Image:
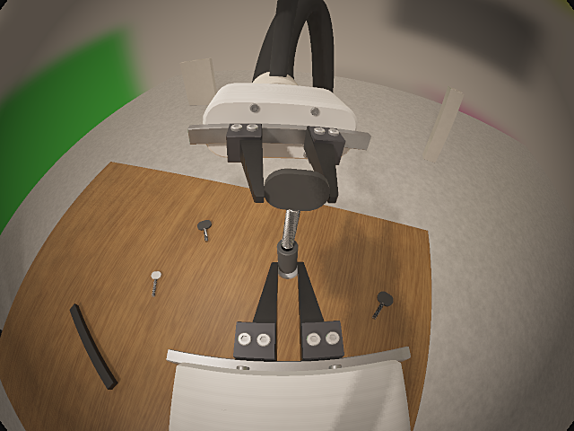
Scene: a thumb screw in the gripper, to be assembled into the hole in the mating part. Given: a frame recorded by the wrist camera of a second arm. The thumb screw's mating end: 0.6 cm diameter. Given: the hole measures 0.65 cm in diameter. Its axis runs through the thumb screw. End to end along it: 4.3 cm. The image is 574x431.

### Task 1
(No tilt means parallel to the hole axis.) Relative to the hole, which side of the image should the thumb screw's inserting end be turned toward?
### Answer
Right
